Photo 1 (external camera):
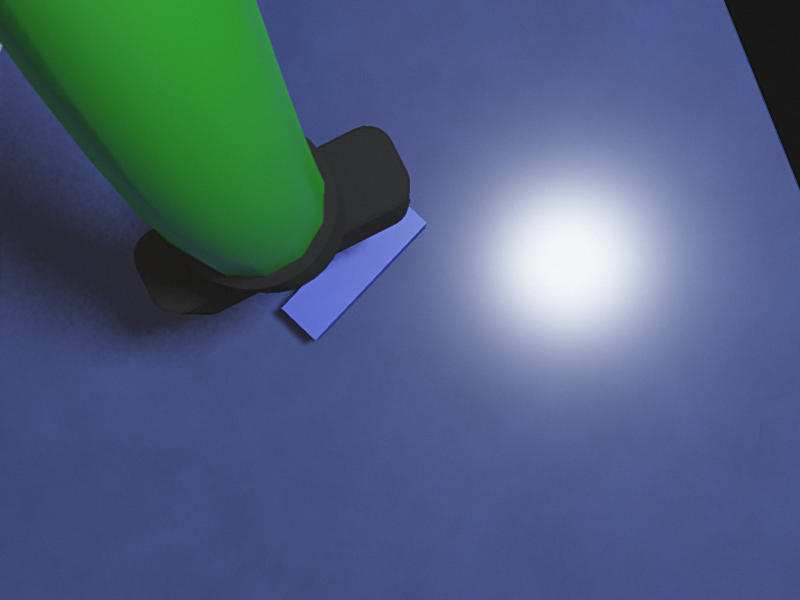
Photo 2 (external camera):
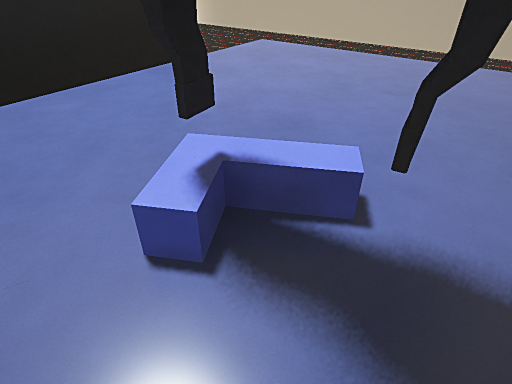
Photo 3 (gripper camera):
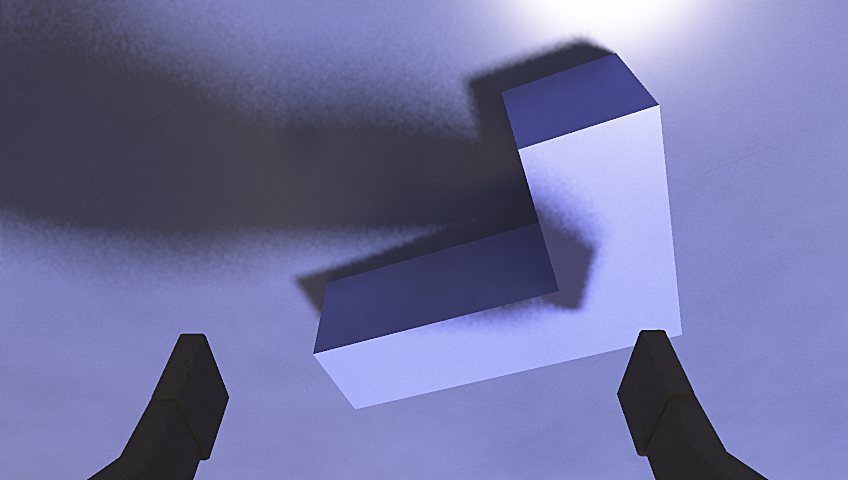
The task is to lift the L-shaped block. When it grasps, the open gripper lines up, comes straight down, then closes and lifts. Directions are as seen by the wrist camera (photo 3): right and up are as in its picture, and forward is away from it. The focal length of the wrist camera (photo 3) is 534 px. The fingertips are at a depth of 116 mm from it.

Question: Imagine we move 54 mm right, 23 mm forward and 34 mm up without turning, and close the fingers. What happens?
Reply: It's held firmly, and lifts cleanly.

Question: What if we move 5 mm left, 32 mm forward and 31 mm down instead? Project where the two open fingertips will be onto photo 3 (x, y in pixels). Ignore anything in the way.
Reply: [244, 450] and [564, 447]

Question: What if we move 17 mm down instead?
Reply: [220, 445] and [628, 441]

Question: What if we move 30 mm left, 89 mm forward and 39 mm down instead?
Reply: [229, 414] and [461, 412]

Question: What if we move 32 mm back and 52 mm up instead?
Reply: [141, 87] and [703, 84]

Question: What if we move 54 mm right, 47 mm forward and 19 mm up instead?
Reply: [452, 269] and [743, 267]

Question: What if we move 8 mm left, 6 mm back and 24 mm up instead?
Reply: [171, 259] and [600, 256]
